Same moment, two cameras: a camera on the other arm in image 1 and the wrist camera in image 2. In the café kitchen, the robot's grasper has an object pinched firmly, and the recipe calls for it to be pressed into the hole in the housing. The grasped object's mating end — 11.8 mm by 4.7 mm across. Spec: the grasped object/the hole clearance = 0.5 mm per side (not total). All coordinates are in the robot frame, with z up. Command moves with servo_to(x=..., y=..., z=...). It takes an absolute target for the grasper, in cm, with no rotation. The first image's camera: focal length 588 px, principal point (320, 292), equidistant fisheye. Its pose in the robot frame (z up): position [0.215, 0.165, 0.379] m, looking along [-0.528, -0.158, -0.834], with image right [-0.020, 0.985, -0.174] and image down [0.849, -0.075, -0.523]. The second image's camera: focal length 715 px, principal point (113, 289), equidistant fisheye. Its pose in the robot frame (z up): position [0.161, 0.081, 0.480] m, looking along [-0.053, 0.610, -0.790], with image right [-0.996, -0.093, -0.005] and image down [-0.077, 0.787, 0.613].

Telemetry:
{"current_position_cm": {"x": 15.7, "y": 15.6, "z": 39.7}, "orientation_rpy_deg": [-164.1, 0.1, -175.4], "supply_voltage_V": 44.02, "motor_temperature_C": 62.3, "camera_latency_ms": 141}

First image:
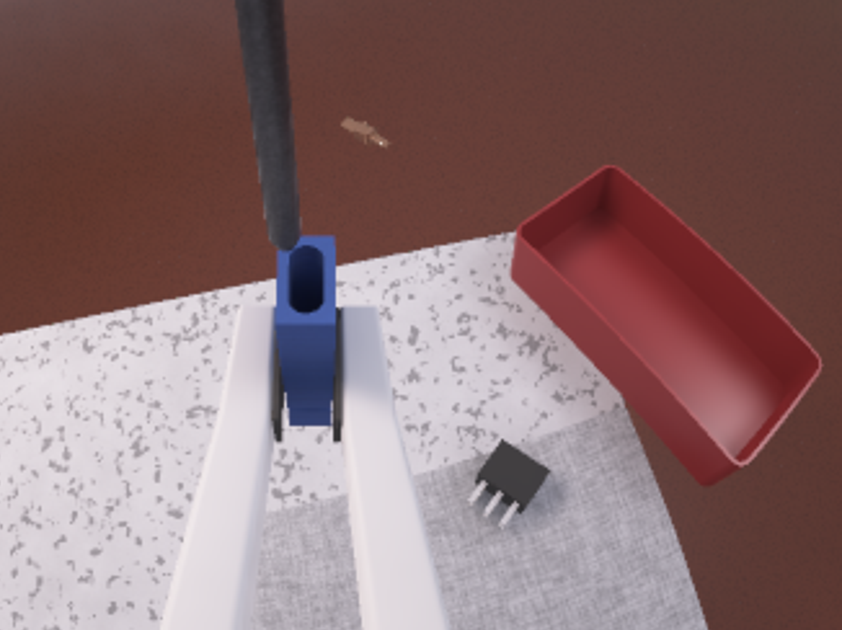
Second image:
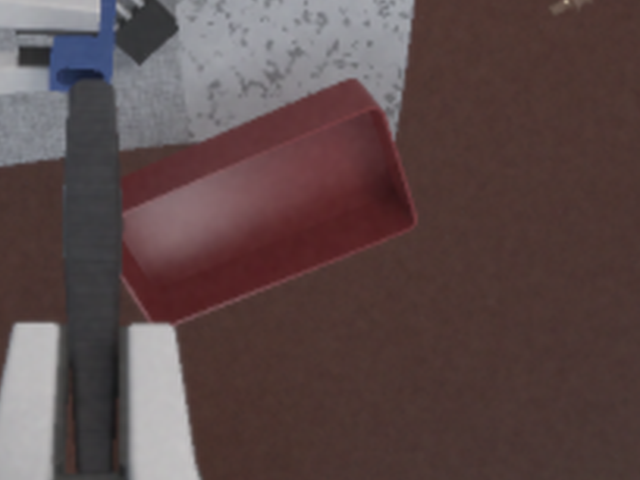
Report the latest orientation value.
[-164.1, 0.1, -175.4]
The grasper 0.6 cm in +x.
servo_to(x=16.3, y=15.6, z=39.7)
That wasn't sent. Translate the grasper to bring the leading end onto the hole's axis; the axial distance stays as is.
servo_to(x=16.0, y=15.9, z=39.6)
